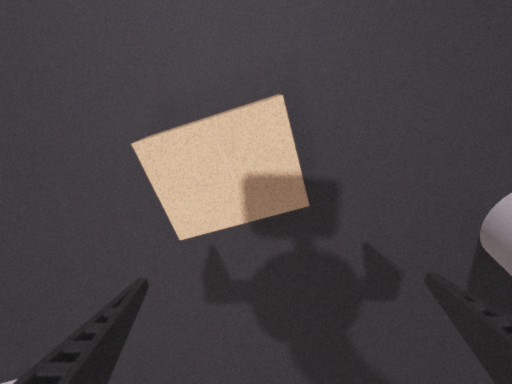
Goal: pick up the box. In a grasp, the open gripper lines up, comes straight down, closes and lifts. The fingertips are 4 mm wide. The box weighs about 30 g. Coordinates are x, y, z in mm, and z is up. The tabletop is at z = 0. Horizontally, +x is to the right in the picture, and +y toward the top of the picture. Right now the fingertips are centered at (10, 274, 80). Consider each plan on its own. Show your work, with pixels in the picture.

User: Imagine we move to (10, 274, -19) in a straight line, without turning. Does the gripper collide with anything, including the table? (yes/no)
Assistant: Path of the gripper's tip: (285, 279) to (271, 185)
Height above the table: 80 mm to -19 mm
After 58 mm, a finger hits the box at (182, 215).
Answer: yes

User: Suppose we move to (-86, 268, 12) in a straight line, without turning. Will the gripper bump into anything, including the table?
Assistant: Path of the gripper's tip: (285, 279) to (128, 210)
Height above the table: 80 mm to 12 mm
After 101 mm, a finger hits the box at (233, 212).
Answer: Yes.

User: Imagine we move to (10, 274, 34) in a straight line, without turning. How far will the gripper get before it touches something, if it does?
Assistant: Path of the gripper's tip: (285, 279) to (276, 220)
Height above the table: 80 mm to 34 mm
Nothing is in the way.
Answer: All the way

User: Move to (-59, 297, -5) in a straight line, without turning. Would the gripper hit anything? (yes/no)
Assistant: Path of the gripper's tip: (285, 279) to (171, 161)
Height above the table: 80 mm to -5 mm
After 78 mm, a finger hits the box at (292, 180).
Answer: yes
